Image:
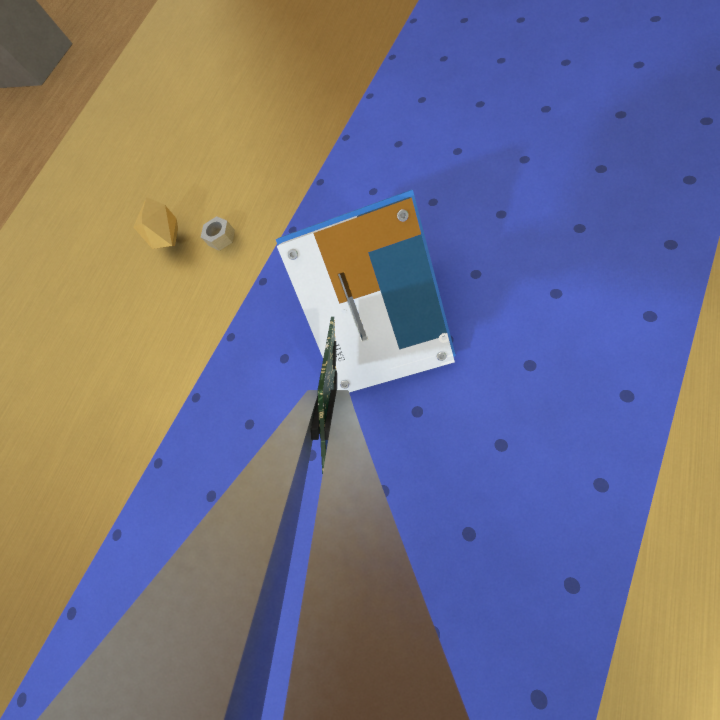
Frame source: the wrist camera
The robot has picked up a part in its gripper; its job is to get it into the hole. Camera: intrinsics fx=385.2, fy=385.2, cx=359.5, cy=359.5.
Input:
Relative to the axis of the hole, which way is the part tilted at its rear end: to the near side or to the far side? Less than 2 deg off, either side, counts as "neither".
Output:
neither
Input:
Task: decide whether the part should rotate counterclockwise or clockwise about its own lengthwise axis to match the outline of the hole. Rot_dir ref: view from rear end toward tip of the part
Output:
Counterclockwise
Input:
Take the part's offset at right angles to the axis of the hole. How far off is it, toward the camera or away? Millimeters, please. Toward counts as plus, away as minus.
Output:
-17.0 mm
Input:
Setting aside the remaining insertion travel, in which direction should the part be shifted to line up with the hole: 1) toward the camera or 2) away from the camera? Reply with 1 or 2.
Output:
1
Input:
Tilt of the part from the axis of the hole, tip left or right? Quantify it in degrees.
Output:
2 deg left
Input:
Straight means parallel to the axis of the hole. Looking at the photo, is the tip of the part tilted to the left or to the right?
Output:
To the left.
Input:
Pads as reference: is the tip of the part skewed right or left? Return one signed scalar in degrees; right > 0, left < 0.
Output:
0
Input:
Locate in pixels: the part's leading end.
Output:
(333, 350)
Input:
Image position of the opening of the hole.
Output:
(353, 308)
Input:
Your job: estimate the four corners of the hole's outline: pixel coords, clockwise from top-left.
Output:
(338, 274), (343, 272), (367, 339), (362, 341)
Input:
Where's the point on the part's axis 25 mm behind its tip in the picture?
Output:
(330, 376)
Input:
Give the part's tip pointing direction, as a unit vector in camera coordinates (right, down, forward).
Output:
[-0.01, -0.44, 0.90]
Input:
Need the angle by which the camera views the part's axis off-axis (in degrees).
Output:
25
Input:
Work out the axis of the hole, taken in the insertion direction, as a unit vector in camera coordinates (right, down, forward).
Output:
[0.02, -0.42, 0.91]
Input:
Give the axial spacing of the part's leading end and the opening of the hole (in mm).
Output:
14.6
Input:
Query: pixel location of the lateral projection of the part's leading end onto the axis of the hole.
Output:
(352, 317)
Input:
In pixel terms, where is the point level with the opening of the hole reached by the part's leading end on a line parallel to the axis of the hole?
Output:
(336, 339)
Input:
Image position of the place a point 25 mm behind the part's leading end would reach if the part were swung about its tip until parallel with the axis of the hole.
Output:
(328, 375)
